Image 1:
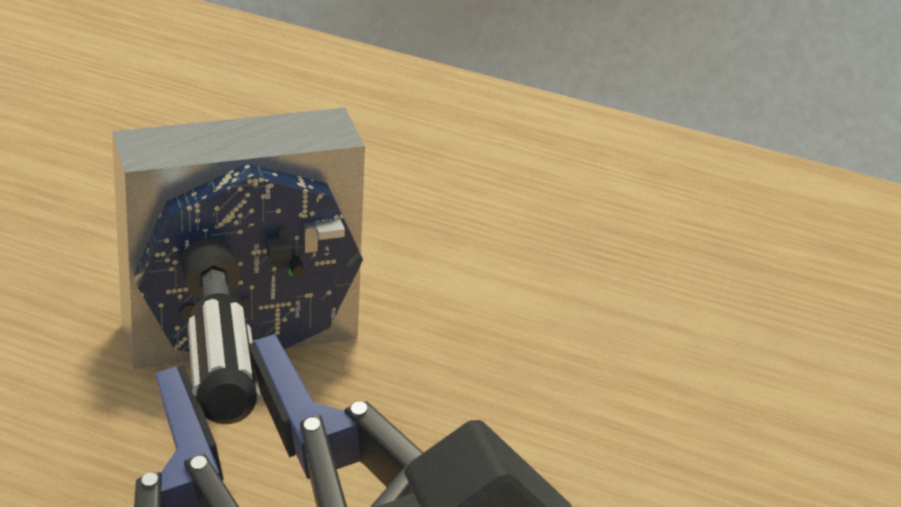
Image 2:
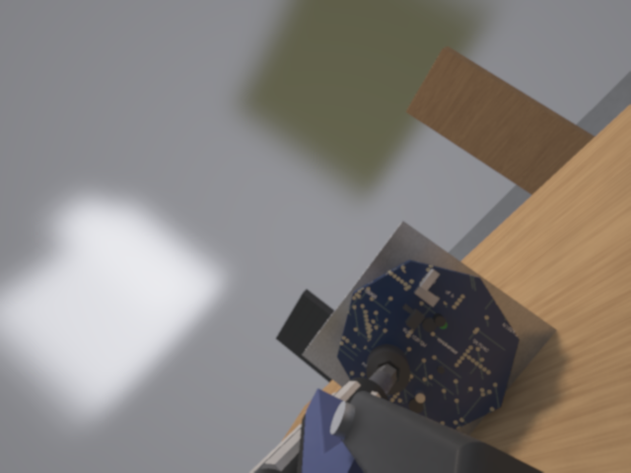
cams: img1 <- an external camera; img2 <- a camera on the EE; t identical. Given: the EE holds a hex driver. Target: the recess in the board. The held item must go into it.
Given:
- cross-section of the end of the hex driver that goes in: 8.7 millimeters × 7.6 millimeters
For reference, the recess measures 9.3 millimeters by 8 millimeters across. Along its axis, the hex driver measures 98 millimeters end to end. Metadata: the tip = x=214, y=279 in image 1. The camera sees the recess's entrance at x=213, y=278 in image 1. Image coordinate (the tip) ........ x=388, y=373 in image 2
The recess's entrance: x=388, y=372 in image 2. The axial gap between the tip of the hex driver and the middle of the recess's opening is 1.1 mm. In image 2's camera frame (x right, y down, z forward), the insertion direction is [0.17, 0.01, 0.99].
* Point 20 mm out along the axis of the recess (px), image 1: x=224, y=310
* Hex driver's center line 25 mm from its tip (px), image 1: x=217, y=307
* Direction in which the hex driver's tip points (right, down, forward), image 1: [-0.16, -0.37, 0.92]
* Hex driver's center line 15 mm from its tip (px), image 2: x=378, y=385
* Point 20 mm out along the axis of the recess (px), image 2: x=389, y=391
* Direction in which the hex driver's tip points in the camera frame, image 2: [0.43, 0.02, 0.90]
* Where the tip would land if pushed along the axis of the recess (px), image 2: x=388, y=372
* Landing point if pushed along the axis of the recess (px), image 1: x=213, y=278

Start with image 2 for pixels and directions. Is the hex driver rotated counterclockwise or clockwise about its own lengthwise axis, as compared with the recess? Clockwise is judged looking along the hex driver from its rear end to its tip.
Counterclockwise

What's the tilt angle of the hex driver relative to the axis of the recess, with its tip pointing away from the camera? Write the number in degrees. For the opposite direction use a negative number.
+1

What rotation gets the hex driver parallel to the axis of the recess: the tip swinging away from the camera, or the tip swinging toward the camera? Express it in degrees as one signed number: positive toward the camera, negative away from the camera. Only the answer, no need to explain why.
+1

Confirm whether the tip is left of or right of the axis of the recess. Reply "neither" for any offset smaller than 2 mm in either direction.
neither

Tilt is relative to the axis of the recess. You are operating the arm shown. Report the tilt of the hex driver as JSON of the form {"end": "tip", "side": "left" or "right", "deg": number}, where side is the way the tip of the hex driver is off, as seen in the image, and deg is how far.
{"end": "tip", "side": "right", "deg": 15}

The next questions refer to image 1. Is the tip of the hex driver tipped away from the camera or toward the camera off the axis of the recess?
Away
